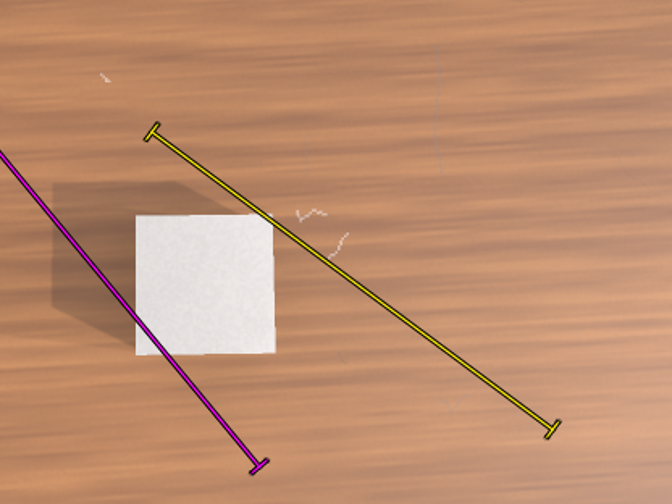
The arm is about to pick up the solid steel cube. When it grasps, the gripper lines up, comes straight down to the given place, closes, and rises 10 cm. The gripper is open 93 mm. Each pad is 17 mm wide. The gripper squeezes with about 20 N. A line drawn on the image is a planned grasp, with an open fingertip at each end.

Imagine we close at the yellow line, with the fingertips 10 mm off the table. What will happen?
A finger catches its edge, and pushes it aside.
